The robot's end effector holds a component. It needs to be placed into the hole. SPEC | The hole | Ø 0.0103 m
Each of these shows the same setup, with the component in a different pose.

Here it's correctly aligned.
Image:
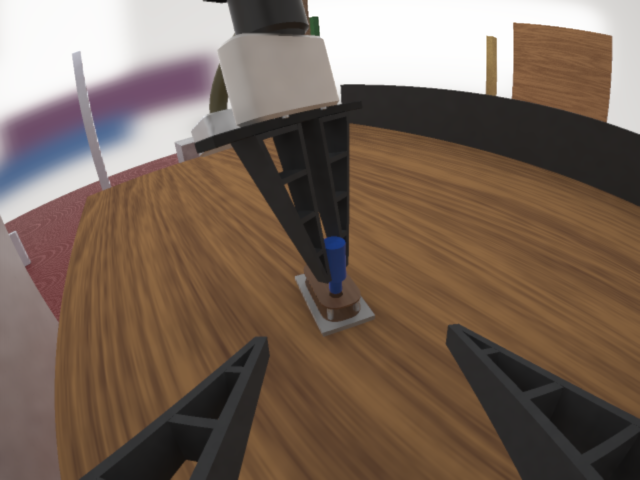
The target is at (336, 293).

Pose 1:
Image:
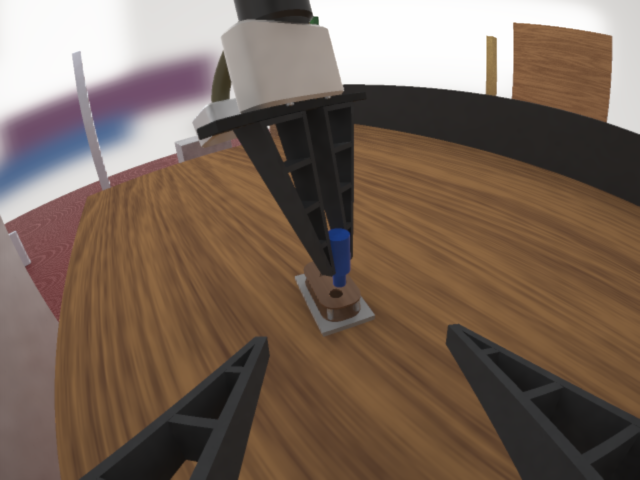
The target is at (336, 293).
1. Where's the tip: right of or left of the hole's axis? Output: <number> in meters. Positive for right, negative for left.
0.0030

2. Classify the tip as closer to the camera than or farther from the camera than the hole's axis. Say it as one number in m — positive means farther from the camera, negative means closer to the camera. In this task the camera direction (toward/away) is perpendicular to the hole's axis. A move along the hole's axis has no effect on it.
-0.0012

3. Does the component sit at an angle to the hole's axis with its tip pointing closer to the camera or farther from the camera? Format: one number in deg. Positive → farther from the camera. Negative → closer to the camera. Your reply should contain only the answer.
0

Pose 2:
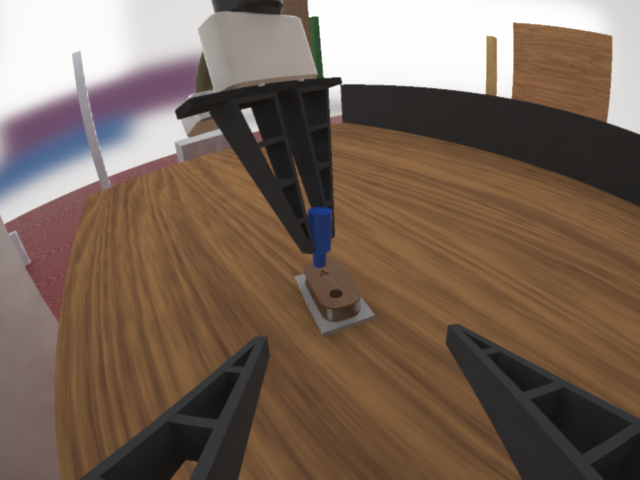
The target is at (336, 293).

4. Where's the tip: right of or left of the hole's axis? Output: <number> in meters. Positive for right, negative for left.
-0.0106

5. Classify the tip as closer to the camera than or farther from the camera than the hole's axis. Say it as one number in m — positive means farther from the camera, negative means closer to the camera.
0.0063

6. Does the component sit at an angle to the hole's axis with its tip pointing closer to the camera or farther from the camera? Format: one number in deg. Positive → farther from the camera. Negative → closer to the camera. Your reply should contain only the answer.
-5

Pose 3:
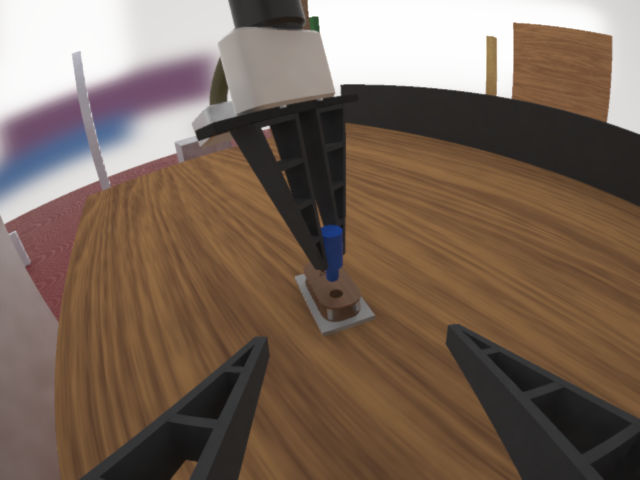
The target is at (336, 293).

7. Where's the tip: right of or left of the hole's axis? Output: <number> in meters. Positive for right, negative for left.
-0.0020

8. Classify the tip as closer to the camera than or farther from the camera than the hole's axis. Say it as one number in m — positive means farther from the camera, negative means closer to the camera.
0.0082

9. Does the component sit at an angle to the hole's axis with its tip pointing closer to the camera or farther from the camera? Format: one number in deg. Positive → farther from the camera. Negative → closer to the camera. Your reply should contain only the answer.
1

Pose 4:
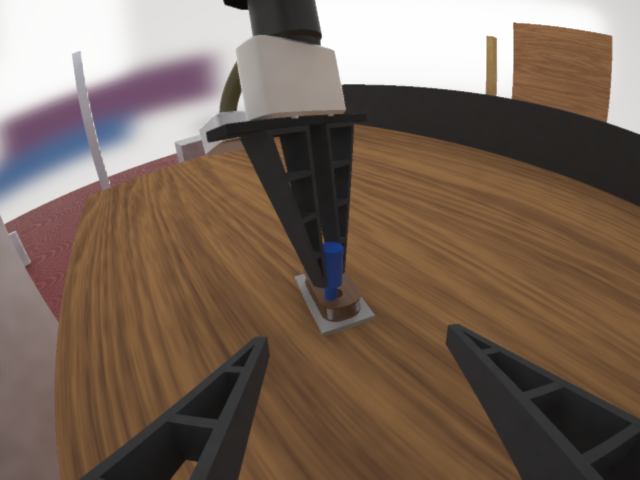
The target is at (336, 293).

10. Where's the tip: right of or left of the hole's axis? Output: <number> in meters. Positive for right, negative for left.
-0.0042

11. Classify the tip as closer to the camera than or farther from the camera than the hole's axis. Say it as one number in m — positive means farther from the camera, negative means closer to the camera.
-0.0044

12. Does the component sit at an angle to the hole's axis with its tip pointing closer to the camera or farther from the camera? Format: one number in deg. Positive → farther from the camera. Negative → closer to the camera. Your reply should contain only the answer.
-5

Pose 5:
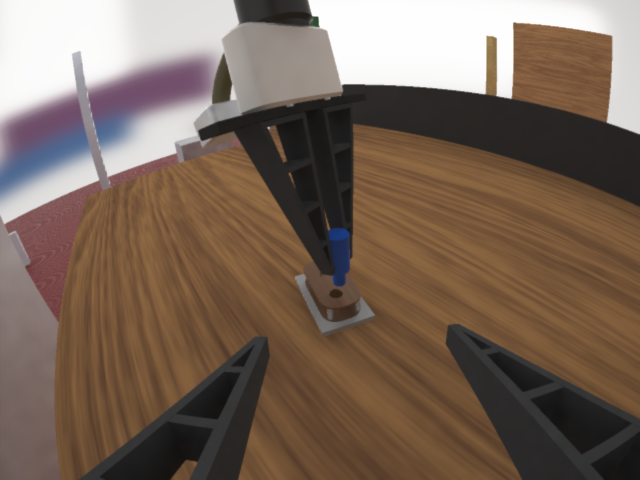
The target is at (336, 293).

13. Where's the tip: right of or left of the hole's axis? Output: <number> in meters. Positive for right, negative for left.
0.0029

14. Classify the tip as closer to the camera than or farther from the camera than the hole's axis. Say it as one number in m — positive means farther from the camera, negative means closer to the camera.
0.0010

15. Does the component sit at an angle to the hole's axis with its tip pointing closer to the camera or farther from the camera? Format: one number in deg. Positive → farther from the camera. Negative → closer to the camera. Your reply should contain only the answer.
0
